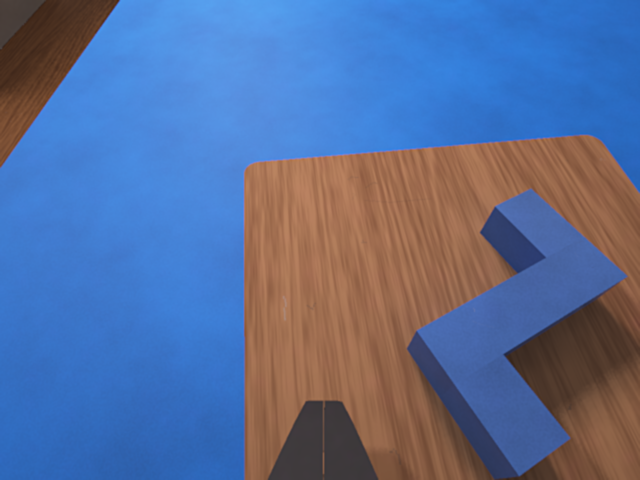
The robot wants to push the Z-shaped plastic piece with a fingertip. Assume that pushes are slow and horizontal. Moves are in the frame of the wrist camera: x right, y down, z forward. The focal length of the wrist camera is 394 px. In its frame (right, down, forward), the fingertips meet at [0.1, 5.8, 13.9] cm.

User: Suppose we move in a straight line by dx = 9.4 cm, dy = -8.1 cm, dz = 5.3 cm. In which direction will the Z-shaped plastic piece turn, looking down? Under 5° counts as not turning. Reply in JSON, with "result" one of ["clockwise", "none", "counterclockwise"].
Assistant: {"result": "clockwise"}
